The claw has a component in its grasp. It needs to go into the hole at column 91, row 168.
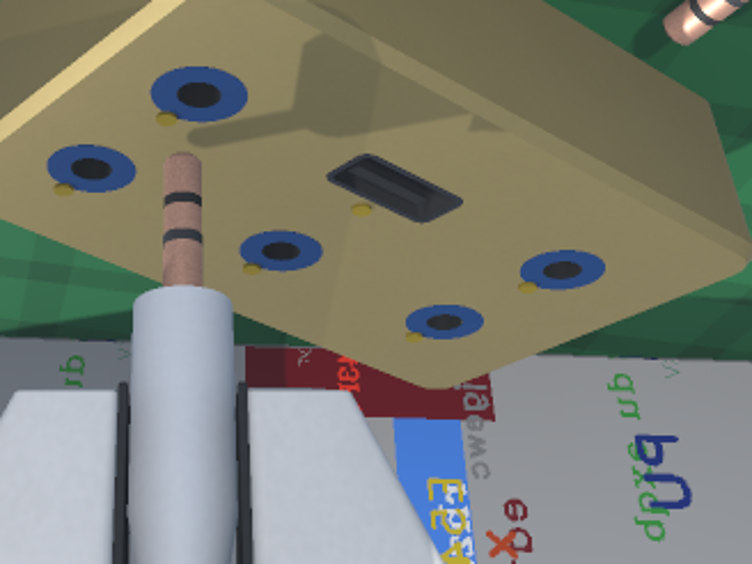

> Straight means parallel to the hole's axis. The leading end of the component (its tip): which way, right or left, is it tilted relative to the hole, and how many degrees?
Left, 3°
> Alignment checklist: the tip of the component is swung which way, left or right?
left
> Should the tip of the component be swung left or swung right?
It should be swung right.
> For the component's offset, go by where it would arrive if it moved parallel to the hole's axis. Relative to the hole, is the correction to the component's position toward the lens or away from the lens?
Away from the lens
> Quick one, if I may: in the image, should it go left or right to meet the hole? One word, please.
left
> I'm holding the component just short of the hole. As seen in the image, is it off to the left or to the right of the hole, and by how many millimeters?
To the right, 8.7 mm
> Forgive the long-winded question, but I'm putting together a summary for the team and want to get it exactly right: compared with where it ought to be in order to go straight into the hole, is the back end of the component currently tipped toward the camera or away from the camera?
Away
